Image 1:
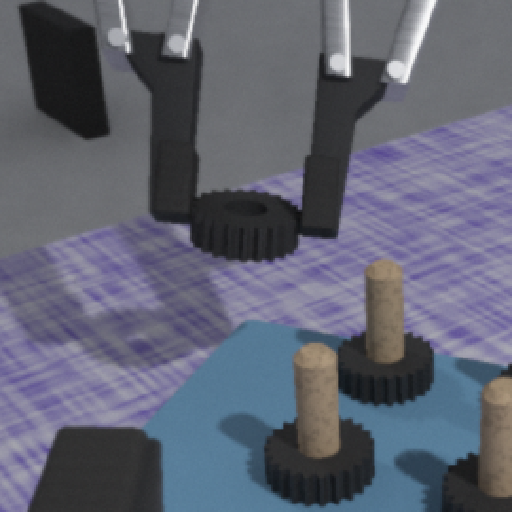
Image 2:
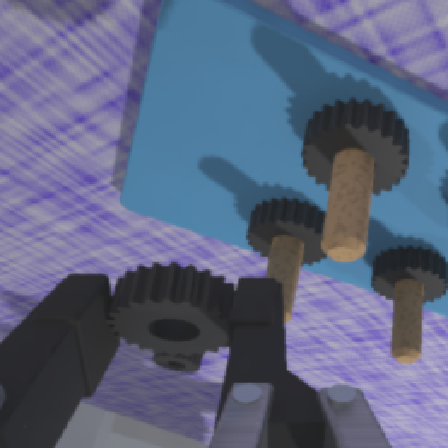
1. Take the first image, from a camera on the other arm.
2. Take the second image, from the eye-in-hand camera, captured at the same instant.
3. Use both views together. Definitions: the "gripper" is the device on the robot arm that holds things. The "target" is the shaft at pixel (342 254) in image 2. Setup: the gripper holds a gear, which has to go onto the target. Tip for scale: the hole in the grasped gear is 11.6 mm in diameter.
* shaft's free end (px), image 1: (383, 264)
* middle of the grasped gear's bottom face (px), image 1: (244, 240)
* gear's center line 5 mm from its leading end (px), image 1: (245, 223)
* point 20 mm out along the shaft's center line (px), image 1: (382, 198)
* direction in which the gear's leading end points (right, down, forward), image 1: [-0.12, 0.86, 0.49]
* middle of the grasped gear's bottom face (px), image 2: (180, 295)
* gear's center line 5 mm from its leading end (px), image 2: (177, 313)
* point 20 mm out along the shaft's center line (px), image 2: (332, 330)
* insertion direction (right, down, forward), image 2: [0.10, -0.86, 0.51]
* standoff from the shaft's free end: 12.3 mm
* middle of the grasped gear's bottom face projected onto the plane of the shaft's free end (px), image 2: (193, 252)
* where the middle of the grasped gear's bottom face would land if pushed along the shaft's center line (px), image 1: (247, 281)
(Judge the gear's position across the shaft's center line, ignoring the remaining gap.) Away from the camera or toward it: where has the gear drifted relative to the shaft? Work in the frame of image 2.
Away from it
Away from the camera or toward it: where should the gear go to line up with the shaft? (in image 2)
Toward it
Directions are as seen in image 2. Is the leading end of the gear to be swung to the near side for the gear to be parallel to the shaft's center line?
yes
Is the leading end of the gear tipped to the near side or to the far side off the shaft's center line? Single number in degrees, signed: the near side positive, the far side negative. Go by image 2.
-5
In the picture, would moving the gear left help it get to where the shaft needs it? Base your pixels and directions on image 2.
No
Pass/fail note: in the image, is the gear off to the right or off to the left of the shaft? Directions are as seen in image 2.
Off to the left
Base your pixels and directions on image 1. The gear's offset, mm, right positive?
-37.7 mm
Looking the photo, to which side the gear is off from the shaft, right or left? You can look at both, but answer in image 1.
Left
